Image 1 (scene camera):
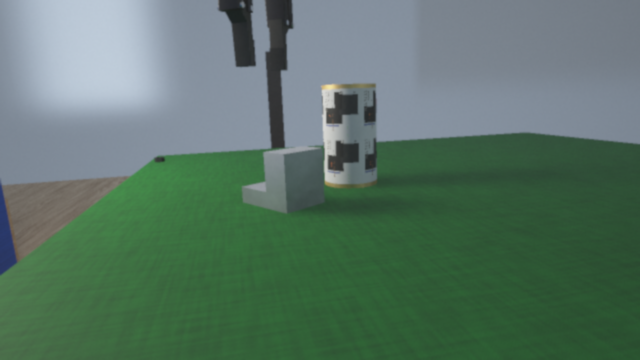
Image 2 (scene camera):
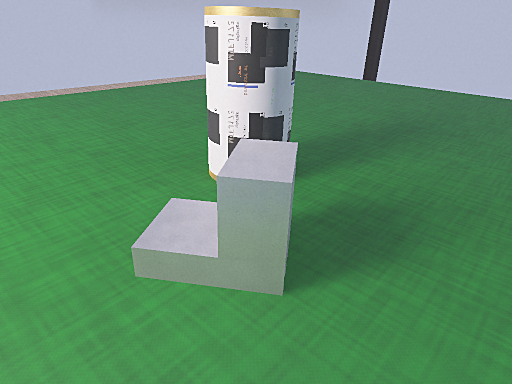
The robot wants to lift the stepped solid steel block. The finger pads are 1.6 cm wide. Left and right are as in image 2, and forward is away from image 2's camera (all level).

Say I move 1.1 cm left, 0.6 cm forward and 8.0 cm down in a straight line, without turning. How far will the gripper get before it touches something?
All the way
